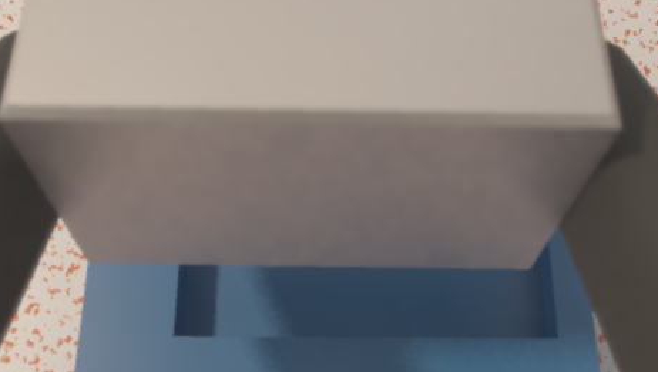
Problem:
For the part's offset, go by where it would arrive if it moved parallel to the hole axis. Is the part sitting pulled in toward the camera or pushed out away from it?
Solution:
Pushed out away from the camera, 2.7 mm.
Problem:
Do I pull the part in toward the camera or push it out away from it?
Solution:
Pull it in toward the camera, 2.7 mm.
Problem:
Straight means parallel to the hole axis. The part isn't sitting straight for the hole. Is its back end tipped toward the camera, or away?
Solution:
Away
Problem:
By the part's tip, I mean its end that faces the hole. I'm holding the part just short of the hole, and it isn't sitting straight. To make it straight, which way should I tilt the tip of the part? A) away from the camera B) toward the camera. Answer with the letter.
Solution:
A
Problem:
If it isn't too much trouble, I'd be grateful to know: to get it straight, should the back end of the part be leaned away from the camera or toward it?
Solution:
Toward
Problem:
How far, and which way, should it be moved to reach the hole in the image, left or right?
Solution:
7.1 mm right
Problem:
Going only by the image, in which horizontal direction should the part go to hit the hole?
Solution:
Rightward
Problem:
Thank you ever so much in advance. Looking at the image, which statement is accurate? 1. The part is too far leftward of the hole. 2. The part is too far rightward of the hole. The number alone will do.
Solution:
1
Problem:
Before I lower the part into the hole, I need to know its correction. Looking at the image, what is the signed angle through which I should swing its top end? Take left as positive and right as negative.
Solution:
3°
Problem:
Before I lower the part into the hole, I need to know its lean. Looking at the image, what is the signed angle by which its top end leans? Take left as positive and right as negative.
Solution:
-3°
